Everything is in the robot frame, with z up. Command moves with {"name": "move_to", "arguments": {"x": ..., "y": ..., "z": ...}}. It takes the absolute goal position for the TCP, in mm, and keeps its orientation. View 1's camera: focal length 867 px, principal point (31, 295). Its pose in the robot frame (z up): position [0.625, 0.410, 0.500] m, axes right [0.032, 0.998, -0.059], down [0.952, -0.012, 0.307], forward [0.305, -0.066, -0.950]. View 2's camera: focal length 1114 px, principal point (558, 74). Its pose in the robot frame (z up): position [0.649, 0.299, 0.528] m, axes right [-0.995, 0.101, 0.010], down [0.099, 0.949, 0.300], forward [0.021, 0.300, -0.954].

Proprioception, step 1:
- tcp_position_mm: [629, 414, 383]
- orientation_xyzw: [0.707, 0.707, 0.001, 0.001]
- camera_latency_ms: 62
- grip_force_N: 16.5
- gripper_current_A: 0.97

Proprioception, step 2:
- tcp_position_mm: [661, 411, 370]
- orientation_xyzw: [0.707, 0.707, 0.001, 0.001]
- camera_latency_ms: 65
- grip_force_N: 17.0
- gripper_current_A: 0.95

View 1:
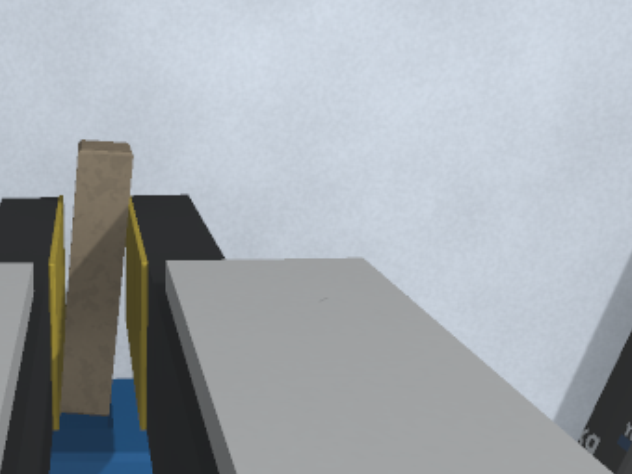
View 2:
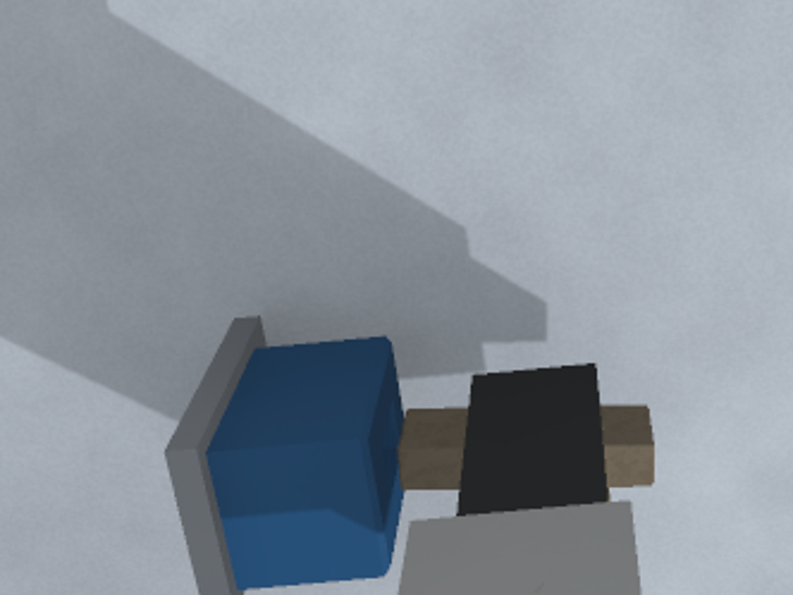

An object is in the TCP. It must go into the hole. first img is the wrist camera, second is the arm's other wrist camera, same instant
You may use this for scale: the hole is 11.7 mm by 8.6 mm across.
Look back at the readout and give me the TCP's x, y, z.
[661, 411, 370]
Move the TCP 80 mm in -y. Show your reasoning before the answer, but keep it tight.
Now at [661, 411, 370]
Move by [0, -80, 0]
x: 661 + 0 = 661
y: 411 - 80 = 331
z: 370 + 0 = 370
Answer: {"name": "move_to", "arguments": {"x": 661, "y": 331, "z": 370}}
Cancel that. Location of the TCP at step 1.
[629, 414, 383]
